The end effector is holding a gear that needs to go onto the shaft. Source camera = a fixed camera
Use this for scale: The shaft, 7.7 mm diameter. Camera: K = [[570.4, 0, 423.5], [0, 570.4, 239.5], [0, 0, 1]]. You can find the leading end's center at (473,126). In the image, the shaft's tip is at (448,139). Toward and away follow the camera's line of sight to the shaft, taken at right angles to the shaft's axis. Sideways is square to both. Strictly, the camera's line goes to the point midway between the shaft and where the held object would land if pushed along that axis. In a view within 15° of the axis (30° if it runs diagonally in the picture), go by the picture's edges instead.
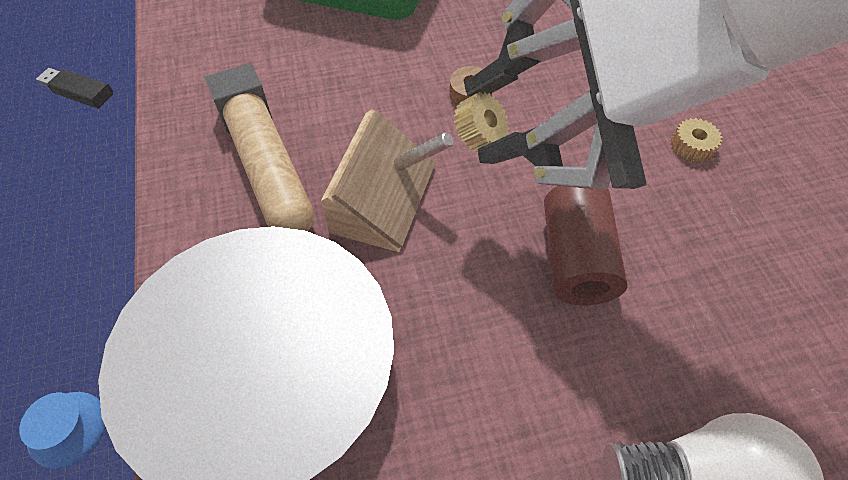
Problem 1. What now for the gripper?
It's lined up and straight, so guide it straight on.
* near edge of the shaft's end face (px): (444,141)
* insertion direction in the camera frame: [-0.65, 0.21, 0.73]
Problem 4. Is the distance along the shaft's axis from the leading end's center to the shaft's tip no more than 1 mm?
no
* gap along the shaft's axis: 17 mm
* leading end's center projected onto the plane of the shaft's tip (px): (448,139)
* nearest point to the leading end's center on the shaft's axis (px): (473,126)
